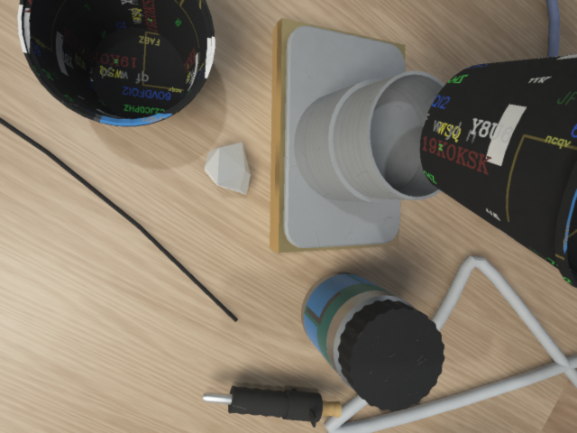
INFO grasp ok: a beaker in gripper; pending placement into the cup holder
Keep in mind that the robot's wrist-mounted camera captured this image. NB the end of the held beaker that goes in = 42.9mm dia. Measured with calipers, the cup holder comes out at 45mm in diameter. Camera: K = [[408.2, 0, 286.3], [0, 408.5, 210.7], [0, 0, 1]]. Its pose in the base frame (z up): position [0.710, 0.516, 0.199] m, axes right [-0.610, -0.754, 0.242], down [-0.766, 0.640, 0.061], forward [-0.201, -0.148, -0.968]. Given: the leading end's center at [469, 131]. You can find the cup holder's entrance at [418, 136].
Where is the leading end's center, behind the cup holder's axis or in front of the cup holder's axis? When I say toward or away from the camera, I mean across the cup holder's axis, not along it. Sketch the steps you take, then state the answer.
Leading end at [469, 131], cup holder at [418, 136]
Gap along the axis ≈ 18.4 mm
Pushed straight in, it lands at [428, 137]
Its miss has a component of 9.1 px away from the viewer
Scale that way ≈ 2.01 px/mm
Offset = 9.1 / 2.01 = 4.5 mm
Final answer: behind
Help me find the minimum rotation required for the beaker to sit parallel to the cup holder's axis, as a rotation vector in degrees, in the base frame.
[10, 15, 4]
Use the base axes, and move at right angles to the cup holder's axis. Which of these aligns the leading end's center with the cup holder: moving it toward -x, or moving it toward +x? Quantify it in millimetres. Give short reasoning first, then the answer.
Move toward the bottom of the picture ≈ -0.7 mm, along [-0.86, 0.51, -0.04]
Move away from the viewer ≈ -4.5 mm, along [-0.49, -0.85, -0.21]
x: -0.7 × -0.86 + -4.5 × -0.49 = 2.8 mm
Final answer: +x, 2.8 mm
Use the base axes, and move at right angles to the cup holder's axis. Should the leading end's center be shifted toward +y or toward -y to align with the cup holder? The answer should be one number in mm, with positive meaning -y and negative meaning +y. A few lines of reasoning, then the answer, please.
Move toward the bottom of the picture ≈ -0.7 mm, along [-0.86, 0.51, -0.04]
Move away from the viewer ≈ -4.5 mm, along [-0.49, -0.85, -0.21]
y: -0.7 × 0.51 + -4.5 × -0.85 = 3.5 mm
Final answer: -3.5
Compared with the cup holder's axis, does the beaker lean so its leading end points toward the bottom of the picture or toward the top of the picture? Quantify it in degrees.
up, 18 degrees
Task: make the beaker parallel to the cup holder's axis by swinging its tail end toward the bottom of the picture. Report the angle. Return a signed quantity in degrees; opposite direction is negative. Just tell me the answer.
-18
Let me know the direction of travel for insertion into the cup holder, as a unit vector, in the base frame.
[0.14, 0.16, -0.98]
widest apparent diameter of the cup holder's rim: 122 px
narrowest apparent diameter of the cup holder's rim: 91 px
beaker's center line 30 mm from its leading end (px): [557, 153]
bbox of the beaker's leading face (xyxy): [419, 64, 513, 191]
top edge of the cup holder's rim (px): [413, 74]
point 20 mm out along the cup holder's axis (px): [463, 130]
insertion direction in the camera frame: [-0.44, -0.06, 0.90]
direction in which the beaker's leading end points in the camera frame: [-0.45, -0.36, 0.82]
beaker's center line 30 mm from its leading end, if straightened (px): [562, 118]
